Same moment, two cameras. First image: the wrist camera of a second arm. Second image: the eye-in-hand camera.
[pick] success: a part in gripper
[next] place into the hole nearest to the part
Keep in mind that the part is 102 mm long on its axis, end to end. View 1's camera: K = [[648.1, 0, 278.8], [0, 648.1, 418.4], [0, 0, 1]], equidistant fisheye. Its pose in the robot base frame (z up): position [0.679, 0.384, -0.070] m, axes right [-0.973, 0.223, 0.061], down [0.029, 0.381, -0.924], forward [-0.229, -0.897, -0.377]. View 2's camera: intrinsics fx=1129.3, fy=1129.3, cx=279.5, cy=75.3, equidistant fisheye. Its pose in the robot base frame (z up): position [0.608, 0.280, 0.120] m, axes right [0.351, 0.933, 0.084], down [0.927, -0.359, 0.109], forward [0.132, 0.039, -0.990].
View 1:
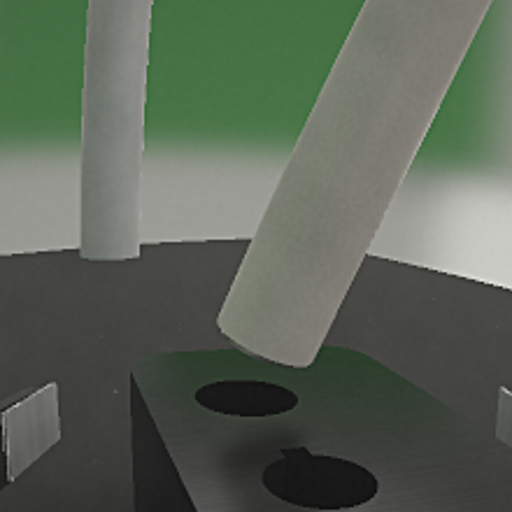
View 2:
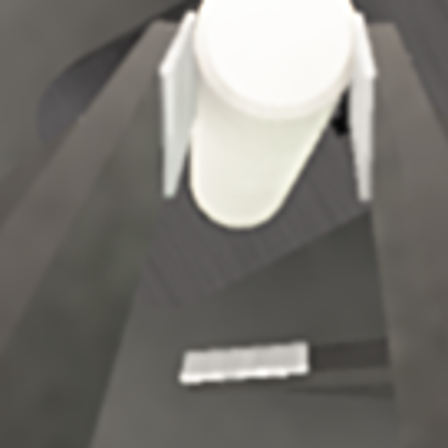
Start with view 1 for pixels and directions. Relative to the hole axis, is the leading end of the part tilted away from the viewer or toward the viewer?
Away

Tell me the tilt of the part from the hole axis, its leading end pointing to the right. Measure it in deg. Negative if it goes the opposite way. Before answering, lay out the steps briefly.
Leading end at [262, 346]
50 mm back along its center line: [383, 91]
If it were straight, that would be at [278, 65]
The difference has a component of 105.1 px to the right
At about 5.97 px/mm, that's 105.1 / 5.97 = 17.6 mm
Its tail end leans asin(17.6 / 50) = 21° that way, so its leading end points to the left
Final answer: -21
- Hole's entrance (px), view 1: [246, 396]
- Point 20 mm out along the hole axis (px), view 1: [251, 291]
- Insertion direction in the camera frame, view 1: [-0.06, 0.92, 0.38]
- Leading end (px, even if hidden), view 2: [239, 180]
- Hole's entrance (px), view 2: [235, 182]
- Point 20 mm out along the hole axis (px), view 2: [240, 203]
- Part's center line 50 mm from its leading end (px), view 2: [253, 129]
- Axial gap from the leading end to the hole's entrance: 10.2 mm
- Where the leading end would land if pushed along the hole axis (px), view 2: [236, 171]
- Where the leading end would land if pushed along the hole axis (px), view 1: [259, 398]
